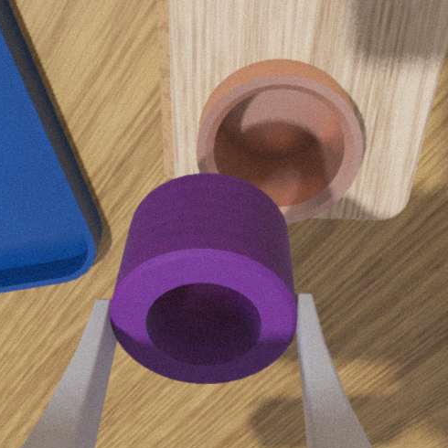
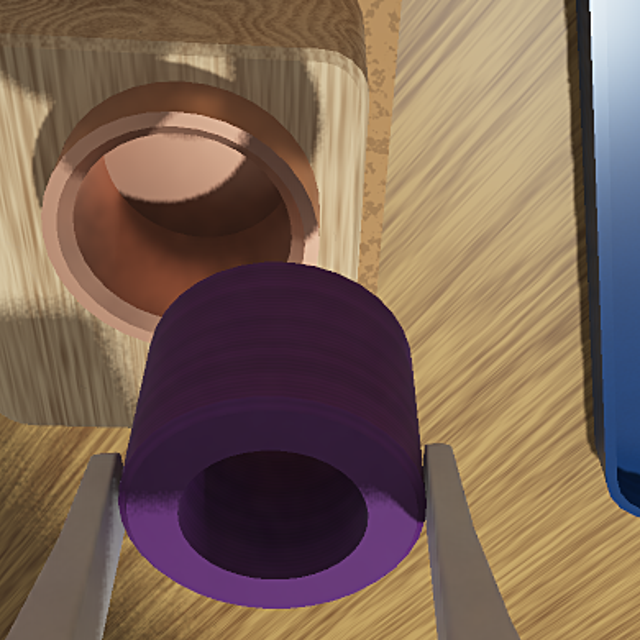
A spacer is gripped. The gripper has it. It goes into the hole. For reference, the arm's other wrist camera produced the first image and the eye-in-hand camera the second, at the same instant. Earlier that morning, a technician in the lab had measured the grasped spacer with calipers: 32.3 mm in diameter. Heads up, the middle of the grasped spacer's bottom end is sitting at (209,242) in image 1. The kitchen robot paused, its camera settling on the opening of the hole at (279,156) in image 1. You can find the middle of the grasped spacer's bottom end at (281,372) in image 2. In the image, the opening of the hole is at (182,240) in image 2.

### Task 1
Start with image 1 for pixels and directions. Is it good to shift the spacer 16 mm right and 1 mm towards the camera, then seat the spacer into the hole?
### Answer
Yes. It's already straight, so go ahead.
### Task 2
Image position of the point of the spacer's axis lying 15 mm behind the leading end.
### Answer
(206,291)
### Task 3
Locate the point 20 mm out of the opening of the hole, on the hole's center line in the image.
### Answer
(284,200)
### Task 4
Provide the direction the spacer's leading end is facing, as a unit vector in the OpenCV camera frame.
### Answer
[-0.02, -0.63, 0.78]
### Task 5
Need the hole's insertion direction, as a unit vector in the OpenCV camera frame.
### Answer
[-0.02, -0.63, 0.78]
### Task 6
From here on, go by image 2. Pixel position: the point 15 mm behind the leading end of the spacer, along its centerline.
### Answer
(276,457)
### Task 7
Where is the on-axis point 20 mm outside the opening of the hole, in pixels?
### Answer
(165,320)
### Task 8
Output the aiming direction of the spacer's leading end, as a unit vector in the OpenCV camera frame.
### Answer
[-0.03, -0.65, 0.76]
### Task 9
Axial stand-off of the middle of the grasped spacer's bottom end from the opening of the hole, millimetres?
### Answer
33 mm
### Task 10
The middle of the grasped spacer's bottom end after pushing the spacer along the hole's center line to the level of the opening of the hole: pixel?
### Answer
(288,231)
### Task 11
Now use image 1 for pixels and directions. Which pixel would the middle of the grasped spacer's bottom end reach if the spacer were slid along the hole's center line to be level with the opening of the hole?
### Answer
(214,161)
